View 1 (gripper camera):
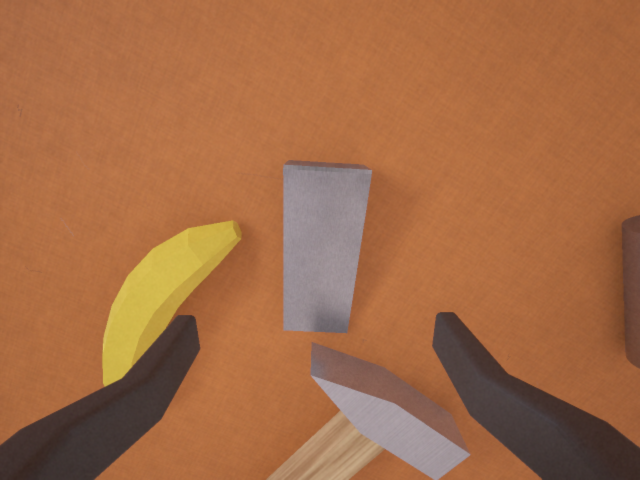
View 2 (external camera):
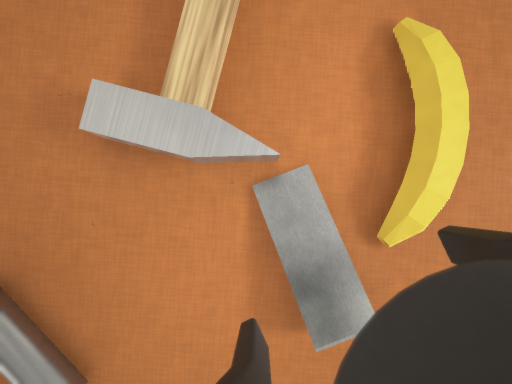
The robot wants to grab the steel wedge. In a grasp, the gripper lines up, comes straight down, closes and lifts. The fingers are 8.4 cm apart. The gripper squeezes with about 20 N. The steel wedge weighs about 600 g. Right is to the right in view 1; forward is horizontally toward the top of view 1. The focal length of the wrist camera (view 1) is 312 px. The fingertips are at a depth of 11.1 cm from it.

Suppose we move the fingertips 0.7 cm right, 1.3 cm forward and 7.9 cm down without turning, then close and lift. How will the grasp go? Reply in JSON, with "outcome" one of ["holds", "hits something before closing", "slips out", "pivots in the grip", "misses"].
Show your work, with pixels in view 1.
Open fingertips: [256, 232] and [400, 230]
Their height above the table: 0.8 cm
Way in: clear.
The fingers overlap it by 1.4 cm from their tips.
Width at the pads: 4.3 cm
Once gripped, the pads press on it head-on.
Weight: about 600 g
Center of mass: [322, 235], 0.2 cm horizontally from the middle of where it's gripped
The pads can hold that.
Answer: {"outcome": "holds"}

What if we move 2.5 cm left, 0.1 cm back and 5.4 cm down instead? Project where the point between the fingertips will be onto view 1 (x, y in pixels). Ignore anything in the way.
[268, 271]

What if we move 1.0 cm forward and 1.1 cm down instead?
[316, 291]

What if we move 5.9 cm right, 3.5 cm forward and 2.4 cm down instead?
[465, 218]
